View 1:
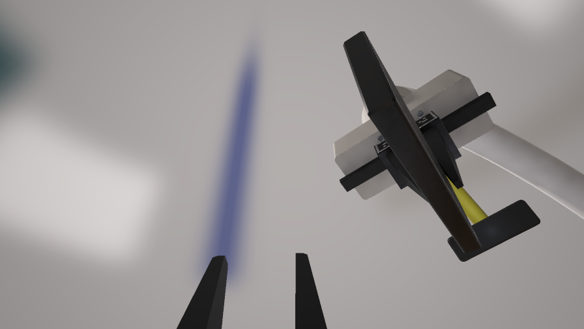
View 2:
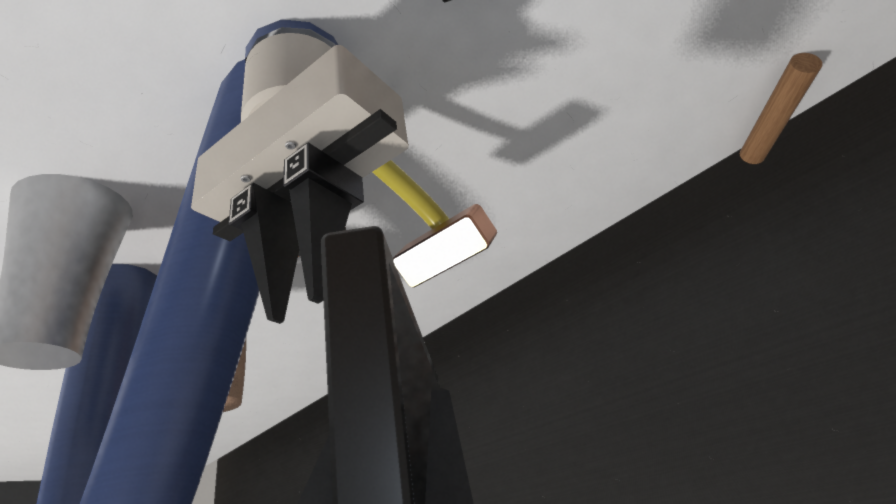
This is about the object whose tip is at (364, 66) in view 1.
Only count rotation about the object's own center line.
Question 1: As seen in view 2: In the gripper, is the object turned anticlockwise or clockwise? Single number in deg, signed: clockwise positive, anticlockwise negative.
-7
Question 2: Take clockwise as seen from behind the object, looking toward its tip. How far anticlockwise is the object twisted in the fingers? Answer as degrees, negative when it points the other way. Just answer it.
7
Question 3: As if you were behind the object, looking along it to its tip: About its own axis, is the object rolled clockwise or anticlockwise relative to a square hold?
Anticlockwise
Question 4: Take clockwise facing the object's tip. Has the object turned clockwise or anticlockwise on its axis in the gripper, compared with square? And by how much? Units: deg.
Clockwise, 7°
